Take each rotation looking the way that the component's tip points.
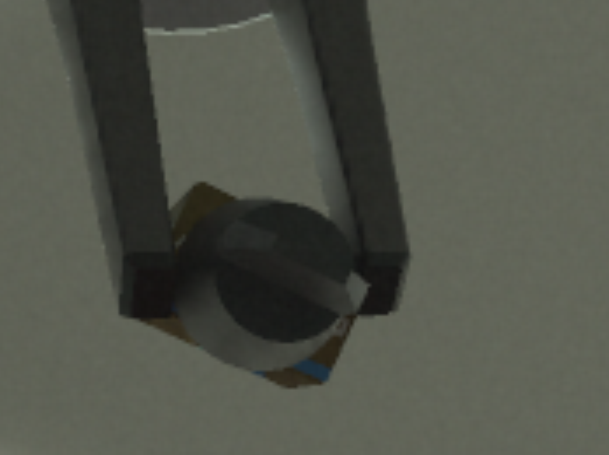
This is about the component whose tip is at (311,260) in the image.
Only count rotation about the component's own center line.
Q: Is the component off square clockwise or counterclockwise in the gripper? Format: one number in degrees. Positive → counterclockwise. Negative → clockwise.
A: 26
